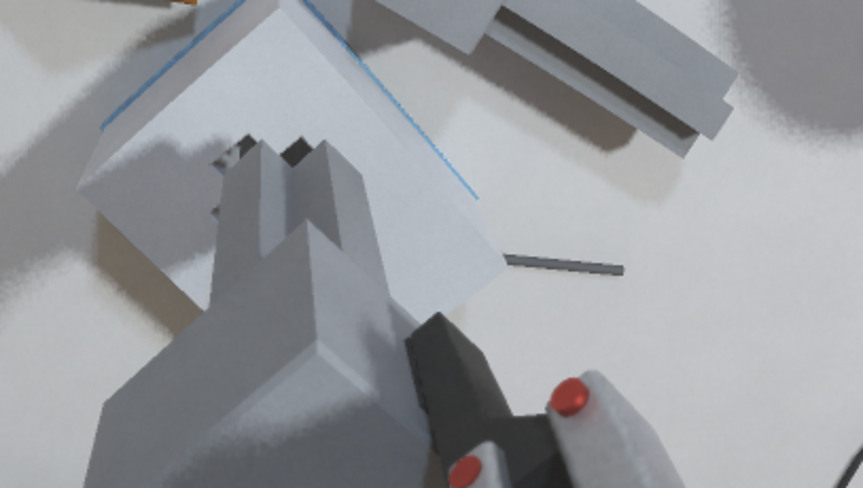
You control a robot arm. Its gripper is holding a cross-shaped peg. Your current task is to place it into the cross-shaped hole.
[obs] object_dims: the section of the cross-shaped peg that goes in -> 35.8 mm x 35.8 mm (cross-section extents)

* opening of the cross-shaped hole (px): (271, 192)
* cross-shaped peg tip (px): (292, 203)
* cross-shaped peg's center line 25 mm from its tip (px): (295, 246)
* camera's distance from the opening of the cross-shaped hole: 29.4 cm
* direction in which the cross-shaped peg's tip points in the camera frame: [-0.03, -0.43, 0.90]
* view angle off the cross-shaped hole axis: 22.4°
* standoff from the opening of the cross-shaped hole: 42.6 mm
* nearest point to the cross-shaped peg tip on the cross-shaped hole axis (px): (271, 255)
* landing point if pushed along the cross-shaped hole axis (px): (289, 146)
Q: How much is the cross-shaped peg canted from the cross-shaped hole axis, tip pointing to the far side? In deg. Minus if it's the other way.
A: -0.3
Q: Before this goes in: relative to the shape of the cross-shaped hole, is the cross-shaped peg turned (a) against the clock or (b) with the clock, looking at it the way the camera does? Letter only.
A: a
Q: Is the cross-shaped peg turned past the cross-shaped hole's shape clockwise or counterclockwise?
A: counterclockwise
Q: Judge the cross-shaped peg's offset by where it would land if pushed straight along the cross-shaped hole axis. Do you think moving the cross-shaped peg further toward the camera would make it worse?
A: Yes
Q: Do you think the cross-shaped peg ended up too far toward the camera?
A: Yes
